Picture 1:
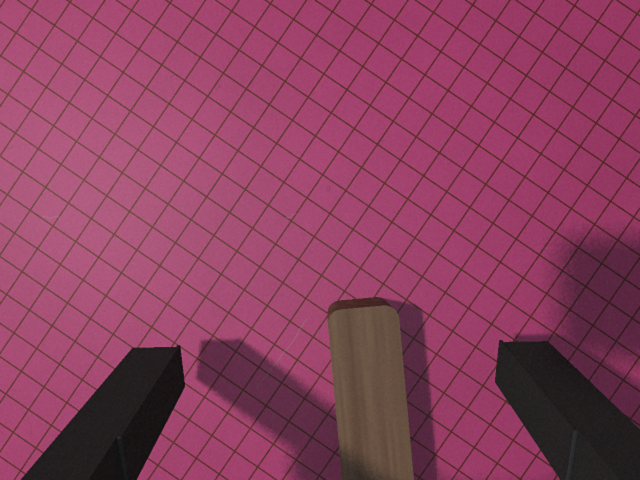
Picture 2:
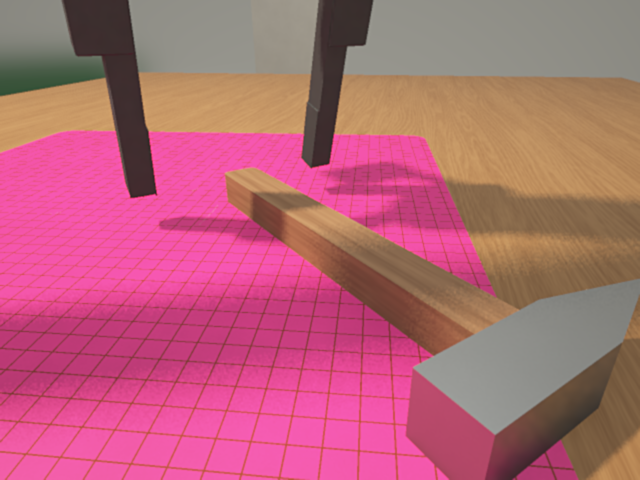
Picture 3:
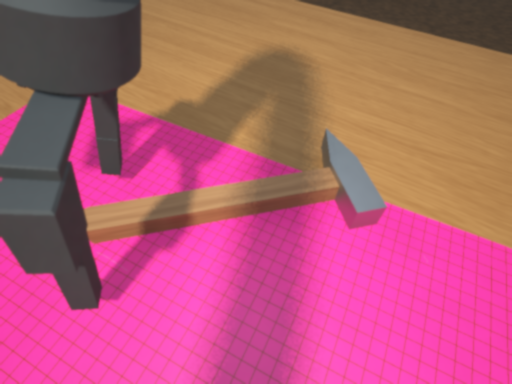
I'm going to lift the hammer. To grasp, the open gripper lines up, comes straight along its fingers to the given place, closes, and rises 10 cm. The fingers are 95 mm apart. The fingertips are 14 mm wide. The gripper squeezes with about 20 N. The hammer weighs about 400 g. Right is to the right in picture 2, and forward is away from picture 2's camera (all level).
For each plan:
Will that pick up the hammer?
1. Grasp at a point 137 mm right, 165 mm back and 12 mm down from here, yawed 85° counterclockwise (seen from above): Yes
